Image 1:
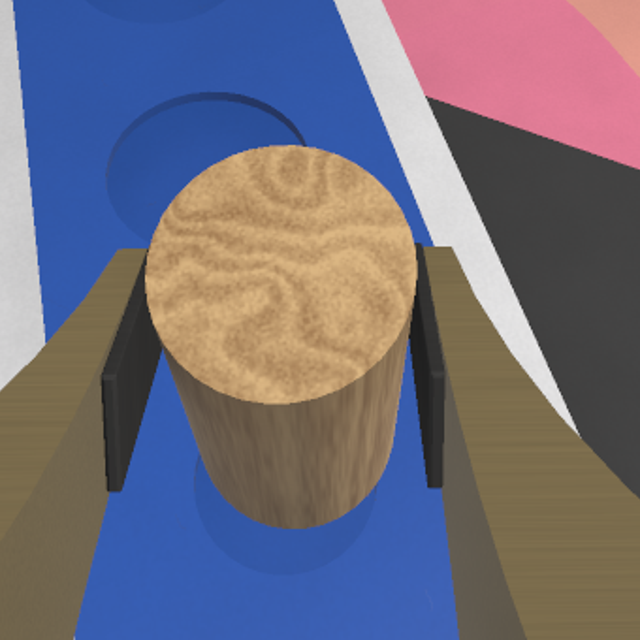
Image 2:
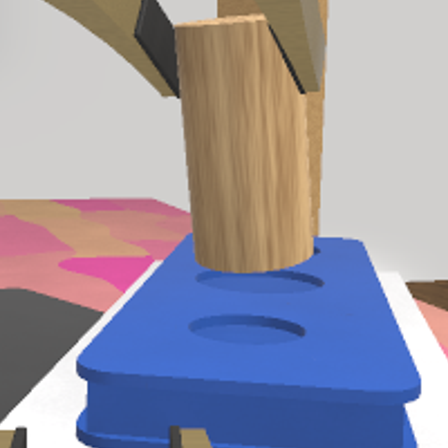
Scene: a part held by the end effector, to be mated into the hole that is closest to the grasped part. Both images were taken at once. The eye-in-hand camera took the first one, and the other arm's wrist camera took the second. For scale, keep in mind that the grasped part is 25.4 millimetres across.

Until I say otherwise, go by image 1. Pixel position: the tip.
(296, 421)
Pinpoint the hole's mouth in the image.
(286, 476)
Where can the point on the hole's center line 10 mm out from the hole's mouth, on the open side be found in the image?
(287, 444)
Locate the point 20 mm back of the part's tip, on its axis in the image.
(291, 369)
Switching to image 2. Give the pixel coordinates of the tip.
(253, 253)
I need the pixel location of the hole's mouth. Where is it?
(246, 328)
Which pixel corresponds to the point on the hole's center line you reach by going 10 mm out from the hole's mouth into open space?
(248, 283)
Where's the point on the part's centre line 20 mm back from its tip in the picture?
(247, 162)
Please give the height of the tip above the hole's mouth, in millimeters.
16.6
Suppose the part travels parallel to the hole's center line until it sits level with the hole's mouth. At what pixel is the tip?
(251, 329)
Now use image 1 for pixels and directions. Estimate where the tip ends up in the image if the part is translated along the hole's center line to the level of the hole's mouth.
(293, 476)
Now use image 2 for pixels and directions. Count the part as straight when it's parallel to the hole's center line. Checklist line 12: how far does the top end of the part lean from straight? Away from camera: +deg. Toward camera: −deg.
-8.2°
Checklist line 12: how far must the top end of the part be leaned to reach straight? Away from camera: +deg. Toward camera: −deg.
8.2°
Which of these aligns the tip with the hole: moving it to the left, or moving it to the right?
Left
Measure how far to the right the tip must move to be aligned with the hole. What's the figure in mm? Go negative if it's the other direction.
-1.0
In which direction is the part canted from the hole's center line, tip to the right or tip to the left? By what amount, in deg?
5.8 degrees right
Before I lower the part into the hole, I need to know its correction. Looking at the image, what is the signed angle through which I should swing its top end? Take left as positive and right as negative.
-5.8°
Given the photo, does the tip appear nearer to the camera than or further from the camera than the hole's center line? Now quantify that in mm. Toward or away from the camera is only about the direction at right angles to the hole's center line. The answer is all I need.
0.4 mm nearer
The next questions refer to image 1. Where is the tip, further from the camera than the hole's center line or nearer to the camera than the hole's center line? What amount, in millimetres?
0.0 mm
